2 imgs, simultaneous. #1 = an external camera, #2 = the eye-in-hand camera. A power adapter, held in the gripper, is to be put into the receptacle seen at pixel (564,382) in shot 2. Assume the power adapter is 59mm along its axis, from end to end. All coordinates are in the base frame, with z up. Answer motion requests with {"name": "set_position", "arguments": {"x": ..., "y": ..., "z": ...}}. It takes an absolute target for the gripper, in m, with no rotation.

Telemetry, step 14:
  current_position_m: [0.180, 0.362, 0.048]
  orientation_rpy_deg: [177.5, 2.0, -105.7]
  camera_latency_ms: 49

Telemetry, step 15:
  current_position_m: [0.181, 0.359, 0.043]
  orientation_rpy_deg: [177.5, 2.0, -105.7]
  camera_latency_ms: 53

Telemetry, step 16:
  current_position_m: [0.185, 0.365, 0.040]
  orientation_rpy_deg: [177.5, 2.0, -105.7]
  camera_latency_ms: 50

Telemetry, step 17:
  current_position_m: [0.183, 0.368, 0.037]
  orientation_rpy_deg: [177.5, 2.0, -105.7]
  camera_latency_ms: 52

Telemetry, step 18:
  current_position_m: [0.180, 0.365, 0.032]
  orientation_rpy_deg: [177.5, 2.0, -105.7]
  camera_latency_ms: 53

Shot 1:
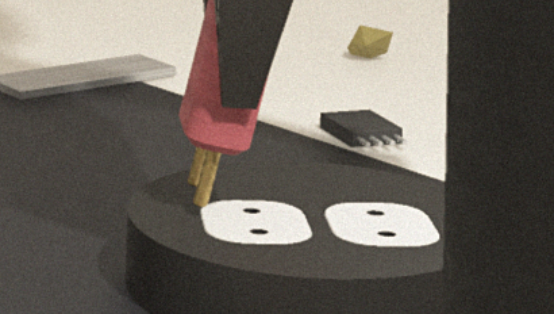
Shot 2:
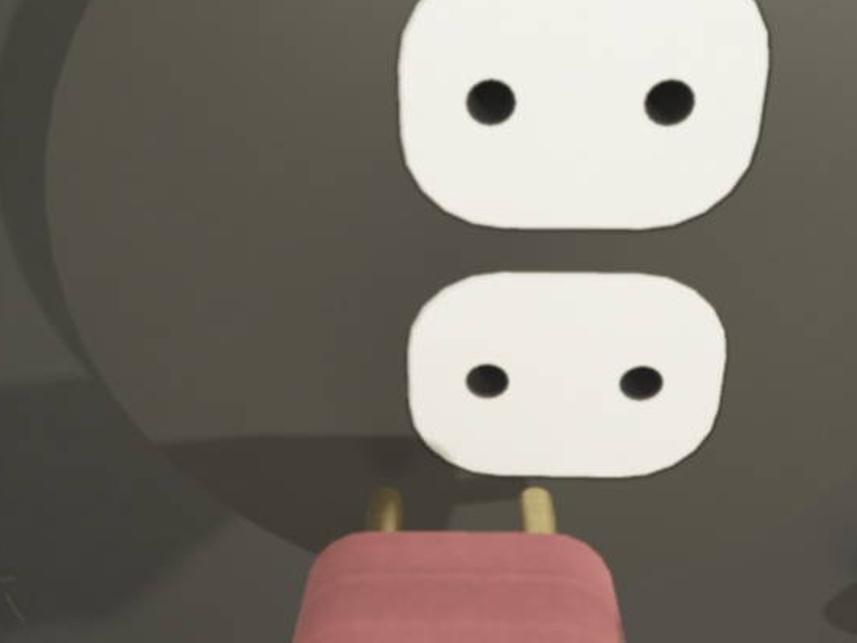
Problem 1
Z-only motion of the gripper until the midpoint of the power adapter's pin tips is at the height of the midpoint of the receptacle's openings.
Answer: {"name": "set_position", "arguments": {"x": 0.180, "y": 0.365, "z": 0.028}}

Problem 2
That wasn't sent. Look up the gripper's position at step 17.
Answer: [0.183, 0.368, 0.037]

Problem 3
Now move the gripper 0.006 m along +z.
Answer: {"name": "set_position", "arguments": {"x": 0.180, "y": 0.365, "z": 0.038}}
